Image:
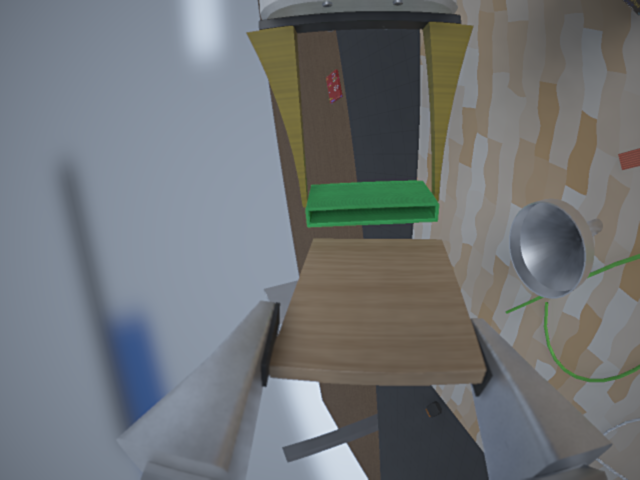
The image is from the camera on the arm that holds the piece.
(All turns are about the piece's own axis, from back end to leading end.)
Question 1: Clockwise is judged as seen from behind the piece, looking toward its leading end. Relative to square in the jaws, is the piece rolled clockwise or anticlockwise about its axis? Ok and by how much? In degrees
anticlockwise, 9°
